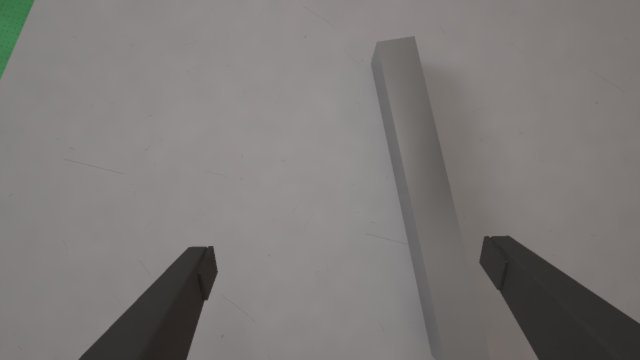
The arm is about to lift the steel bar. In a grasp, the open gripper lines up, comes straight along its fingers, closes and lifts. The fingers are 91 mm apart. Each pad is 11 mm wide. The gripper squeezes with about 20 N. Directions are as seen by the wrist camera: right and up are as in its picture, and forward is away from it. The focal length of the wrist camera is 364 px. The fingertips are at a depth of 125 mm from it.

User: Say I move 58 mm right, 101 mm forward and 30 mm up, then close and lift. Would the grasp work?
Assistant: Yes
